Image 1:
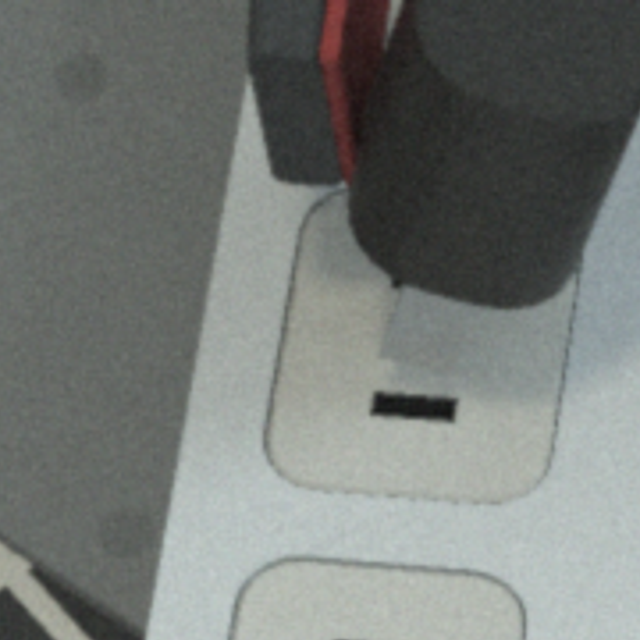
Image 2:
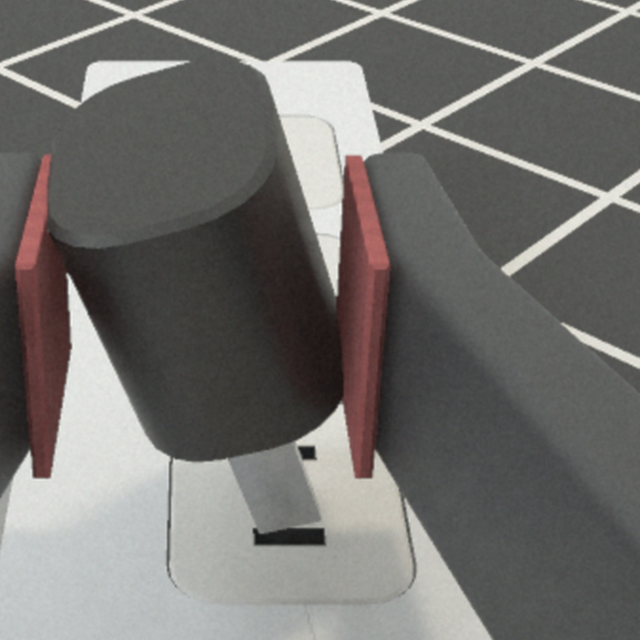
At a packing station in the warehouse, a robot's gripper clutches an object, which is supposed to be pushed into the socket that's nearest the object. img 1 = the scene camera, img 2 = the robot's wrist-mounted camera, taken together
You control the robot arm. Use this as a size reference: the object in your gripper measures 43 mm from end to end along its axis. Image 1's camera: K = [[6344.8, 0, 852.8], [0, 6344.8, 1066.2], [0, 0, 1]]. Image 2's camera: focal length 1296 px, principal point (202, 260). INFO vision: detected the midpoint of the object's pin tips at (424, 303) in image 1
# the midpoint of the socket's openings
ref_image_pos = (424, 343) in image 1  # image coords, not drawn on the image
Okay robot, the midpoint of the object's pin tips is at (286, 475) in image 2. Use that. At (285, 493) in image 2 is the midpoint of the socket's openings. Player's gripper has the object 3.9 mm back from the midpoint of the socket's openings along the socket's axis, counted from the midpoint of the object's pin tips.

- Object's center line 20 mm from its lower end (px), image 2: (232, 335)
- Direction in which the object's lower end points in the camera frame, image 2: [0.29, 0.75, 0.60]
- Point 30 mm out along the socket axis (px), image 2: (297, 250)
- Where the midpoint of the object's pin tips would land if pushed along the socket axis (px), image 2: (285, 503)
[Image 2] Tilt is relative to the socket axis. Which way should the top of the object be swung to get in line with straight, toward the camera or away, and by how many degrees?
Away from the camera, 7.6°
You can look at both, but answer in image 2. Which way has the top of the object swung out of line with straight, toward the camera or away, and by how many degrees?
Toward the camera, 7.6°
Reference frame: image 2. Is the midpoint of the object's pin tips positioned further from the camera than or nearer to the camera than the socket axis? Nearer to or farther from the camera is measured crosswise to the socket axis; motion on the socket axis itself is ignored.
Nearer
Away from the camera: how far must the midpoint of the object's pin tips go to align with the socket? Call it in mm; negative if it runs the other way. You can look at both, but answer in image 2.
2
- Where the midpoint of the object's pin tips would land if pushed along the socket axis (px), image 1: (428, 327)
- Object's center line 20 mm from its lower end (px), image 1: (479, 160)
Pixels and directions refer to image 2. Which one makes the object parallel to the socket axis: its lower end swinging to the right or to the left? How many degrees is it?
16.3 degrees left
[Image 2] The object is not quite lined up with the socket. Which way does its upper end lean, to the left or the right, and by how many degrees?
To the left, 16.3°
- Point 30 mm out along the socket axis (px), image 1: (394, 142)
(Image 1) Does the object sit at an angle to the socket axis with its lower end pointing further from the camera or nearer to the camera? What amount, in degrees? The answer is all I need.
1.4 degrees nearer
